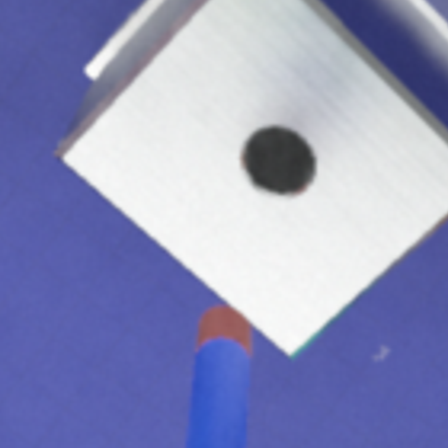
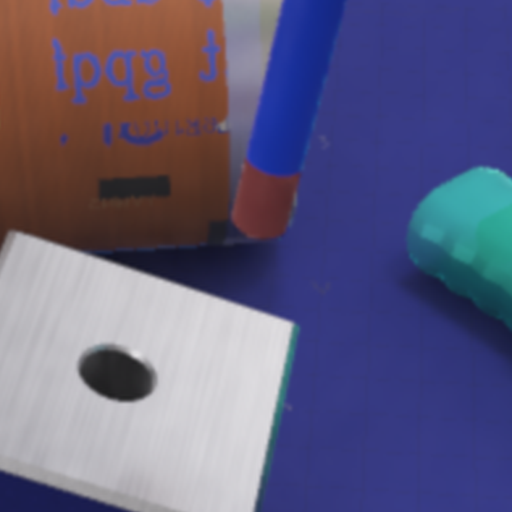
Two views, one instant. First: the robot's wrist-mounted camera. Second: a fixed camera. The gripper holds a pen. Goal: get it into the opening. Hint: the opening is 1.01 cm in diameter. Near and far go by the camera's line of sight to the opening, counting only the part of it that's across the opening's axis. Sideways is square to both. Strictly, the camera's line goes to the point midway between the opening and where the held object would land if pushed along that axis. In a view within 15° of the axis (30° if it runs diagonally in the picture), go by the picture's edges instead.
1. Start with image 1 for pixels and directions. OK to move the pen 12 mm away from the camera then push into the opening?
Not yet. That move goes the wrong way. Tilt the pen's tail end 6 degrees left and 3 degrees away from the camera, pivoting on its leading end. Shift the pen 12 mm towards the camera. Then slide it straight in.
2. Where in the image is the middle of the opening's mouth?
[278, 163]
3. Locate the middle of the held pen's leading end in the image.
[225, 325]
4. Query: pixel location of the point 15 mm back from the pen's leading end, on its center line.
[220, 382]
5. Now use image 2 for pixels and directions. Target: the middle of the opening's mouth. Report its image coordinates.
[117, 372]
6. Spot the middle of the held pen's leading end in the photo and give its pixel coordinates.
[257, 227]
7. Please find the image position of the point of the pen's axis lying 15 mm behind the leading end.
[283, 123]
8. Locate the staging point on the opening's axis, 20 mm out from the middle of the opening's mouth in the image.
[152, 261]
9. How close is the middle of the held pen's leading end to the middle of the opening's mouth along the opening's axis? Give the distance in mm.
26 mm
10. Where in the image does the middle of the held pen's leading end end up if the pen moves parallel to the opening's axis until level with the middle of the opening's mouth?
[203, 375]
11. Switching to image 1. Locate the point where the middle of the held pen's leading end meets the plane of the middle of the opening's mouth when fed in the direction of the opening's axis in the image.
[252, 237]
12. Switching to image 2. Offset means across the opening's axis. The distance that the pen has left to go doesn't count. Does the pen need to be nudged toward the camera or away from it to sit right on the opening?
Toward it
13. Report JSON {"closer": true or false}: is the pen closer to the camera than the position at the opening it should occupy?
{"closer": false}
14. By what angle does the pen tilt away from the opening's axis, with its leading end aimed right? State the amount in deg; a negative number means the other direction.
5
